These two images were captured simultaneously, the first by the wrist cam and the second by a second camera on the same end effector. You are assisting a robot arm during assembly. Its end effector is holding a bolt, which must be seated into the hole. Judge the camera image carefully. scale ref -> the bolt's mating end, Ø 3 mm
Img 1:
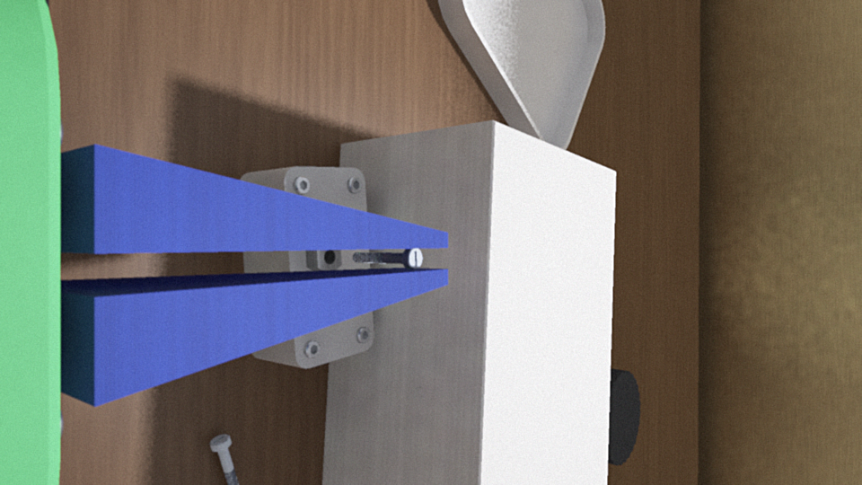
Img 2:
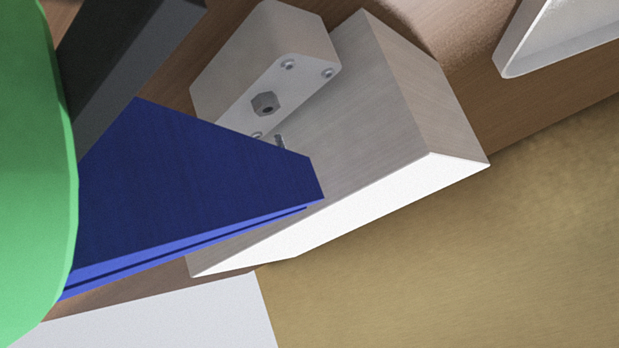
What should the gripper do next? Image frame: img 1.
It's lined up and straight, so guide it straight in.
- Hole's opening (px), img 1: (329, 257)
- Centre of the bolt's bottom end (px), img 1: (356, 257)
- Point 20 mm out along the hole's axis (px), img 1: (378, 258)
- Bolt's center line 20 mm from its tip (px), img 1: (409, 258)
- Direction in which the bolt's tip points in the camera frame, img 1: [-0.77, 0.00, 0.64]
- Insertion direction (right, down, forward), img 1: [-0.77, 0.00, 0.64]
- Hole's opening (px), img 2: (267, 109)
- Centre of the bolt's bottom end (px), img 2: (277, 135)
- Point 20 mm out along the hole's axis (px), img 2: (284, 156)
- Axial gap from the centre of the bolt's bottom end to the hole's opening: 11.0 mm
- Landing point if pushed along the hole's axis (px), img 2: (268, 109)
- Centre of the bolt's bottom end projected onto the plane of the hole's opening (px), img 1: (329, 256)
